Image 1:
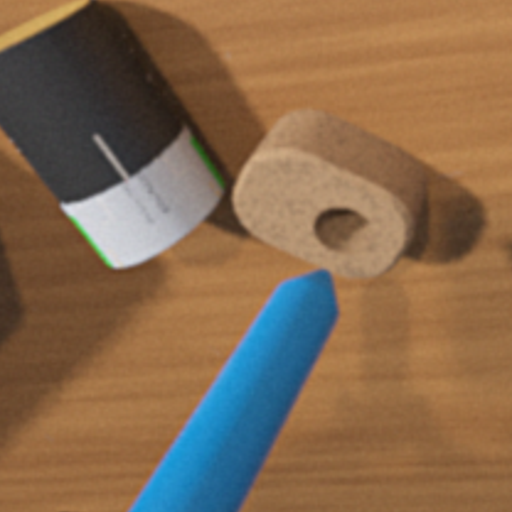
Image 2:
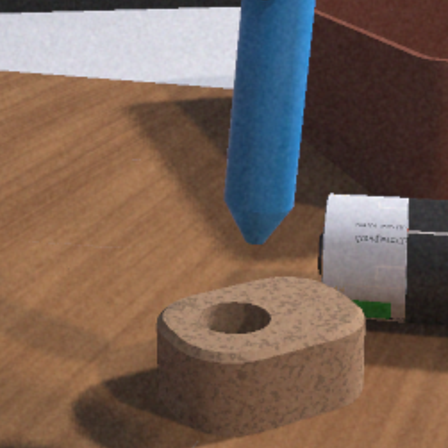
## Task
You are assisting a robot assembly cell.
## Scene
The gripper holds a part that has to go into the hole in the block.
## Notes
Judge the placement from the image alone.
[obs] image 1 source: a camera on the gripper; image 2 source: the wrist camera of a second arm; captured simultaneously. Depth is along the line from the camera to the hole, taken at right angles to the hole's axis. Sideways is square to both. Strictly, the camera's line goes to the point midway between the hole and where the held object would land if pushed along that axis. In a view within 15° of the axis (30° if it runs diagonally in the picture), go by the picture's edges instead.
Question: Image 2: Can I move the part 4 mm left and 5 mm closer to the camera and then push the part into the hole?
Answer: Not yet. That move goes the wrong way. Tilt the part's back end 6 degrees left, pivoting on its tip. Move the part 4 mm left and 5 mm farther from the camera. Then guide it straight in.
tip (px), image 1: [324, 275]
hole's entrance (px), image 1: [343, 231]
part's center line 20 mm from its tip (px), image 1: [268, 370]
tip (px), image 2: [254, 241]
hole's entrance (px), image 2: [234, 317]
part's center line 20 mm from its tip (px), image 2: [265, 130]
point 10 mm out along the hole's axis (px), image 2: [234, 266]
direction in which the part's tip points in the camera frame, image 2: [-0.07, 0.98, 0.21]
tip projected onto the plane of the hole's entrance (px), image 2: [254, 331]
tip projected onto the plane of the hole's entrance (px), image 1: [353, 210]
